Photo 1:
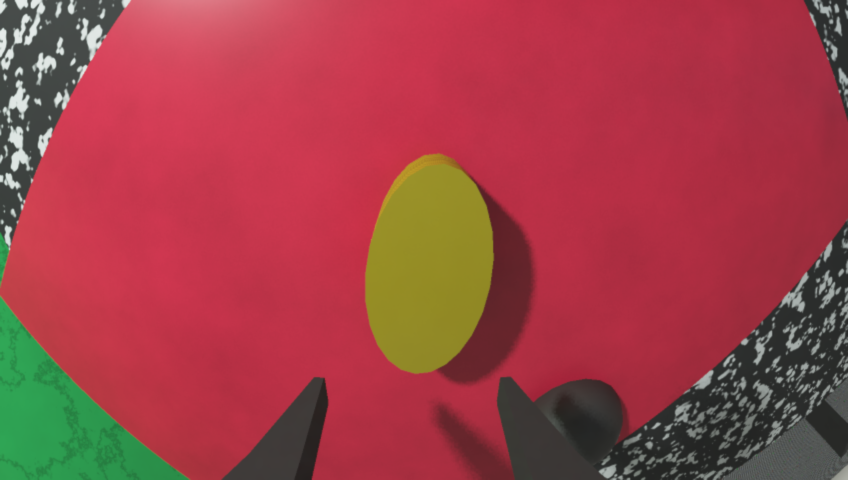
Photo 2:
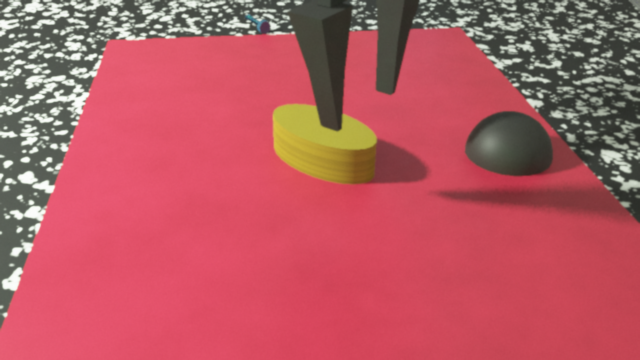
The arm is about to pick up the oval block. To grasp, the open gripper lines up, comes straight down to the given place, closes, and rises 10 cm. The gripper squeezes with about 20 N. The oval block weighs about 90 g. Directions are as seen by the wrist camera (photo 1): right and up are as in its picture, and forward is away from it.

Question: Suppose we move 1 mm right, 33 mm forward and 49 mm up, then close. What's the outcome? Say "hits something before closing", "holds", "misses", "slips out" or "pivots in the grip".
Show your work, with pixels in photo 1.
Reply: Open fingertips: (343, 258) and (490, 258)
Their height above the table: 6 mm
Way in: clear.
The fingers overlap it by 22 mm from their tips.
Width at the pads: 49 mm
Once gripped, the pads press on it head-on.
Weight: about 90 g
Center of mass: (427, 266), 1 mm horizontally from the middle of where it's gripped
The pads can hold that.
Answer: holds
